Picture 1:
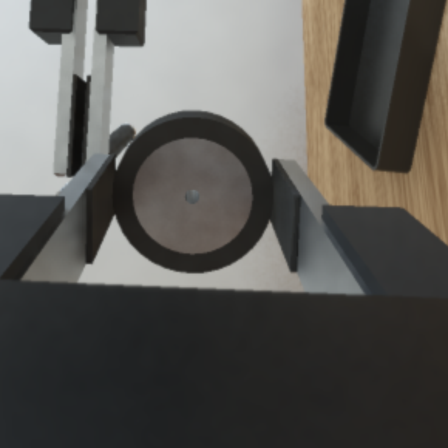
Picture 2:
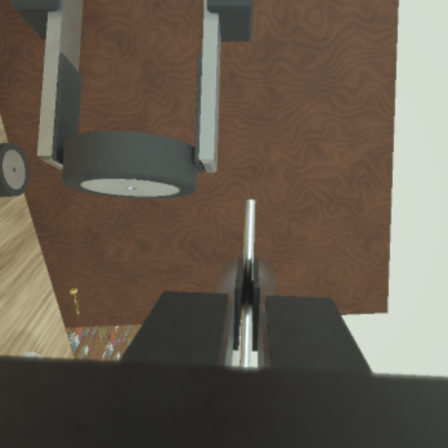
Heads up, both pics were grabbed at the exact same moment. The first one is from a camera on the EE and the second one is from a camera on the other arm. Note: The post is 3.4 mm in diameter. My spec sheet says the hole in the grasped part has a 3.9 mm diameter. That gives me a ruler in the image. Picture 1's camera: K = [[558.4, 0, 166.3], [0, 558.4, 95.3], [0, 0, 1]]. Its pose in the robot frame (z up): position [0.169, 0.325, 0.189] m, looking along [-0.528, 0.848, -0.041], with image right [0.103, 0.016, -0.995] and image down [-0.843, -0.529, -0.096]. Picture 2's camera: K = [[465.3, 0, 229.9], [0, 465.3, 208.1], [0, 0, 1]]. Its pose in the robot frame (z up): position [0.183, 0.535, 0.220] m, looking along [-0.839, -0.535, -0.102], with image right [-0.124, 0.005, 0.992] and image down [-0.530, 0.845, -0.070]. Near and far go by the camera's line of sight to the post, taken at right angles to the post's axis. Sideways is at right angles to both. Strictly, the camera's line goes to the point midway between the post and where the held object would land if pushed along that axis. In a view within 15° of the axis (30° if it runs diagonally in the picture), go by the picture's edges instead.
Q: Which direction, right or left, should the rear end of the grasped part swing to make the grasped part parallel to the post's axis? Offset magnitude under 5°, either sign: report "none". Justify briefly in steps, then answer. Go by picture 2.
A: Leading end at x=131, y=188
10 mm back along its center line: x=132, y=158
If it were straight, that would be at x=132, y=158
The difference has a component of 0.2 px left
At about 3.09 px/mm, that's 0.2 / 3.09 = 0.1 mm
Its rear end leans asin(0.1 / 10) = 1° that way, so its leading end points right
So: none
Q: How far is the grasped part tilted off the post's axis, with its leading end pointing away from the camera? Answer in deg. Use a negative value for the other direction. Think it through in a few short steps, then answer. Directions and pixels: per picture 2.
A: Leading end at x=131, y=188
10 mm back along its center line: x=132, y=158
If it were straight, that would be at x=132, y=158
The difference has a component of 0.4 px farther from the camera
At about 0.66 px/mm, that's 0.4 / 0.66 = 0.6 mm
Its rear end leans asin(0.6 / 10) = 3° that way, so its leading end points closer to the camera
So: -3
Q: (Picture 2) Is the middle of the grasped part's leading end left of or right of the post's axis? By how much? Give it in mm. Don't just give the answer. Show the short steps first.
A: Leading end at x=131, y=188, post at x=250, y=200
Gap along the axis ≈ 2.0 mm
Pushed straight on, it lands at x=130, y=194
Its miss has a component of 119.6 px left
Scale that way ≈ 3.04 px/mm
Offset = 119.6 / 3.04 = 39.3 mm
So: 39.3 mm left
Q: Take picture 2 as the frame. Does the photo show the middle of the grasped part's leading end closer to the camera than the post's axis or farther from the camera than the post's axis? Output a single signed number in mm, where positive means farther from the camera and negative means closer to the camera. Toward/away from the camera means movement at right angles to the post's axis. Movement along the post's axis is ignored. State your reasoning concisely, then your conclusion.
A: Picture 2: leading end at x=131, y=188, post at x=250, y=200
Picture 1: leading end at x=192, y=183, post at x=61, y=196
Let g be the gap along the axis, d the offset away from picture 2's camera, and s the offset to the right in picture 2
s ≈ -39.4 mm
In picture 2 it looks 2.6 mm out along the axis: 1.0 g - 0.09 d - 0.01 s = 2.6
In picture 1 it looks 23.8 mm across the axis (down is positive): 0.78 d - 0.63 s = 23.8
Solving: g = 2.1 mm, d = -1.3 mm
So: -1.3
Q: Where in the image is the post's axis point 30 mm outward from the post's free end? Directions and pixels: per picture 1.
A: x=29, y=226
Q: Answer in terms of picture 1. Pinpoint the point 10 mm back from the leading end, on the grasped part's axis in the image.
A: x=192, y=193
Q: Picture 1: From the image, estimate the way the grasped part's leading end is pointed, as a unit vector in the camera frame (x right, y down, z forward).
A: [0.05, -0.13, 0.99]
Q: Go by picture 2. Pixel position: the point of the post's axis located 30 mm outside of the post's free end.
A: x=253, y=112
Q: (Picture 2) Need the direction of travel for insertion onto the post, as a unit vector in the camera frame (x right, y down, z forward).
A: [-0.04, 1.00, -0.07]
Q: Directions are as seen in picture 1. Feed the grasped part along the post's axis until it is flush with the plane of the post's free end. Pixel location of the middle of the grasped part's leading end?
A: x=192, y=181
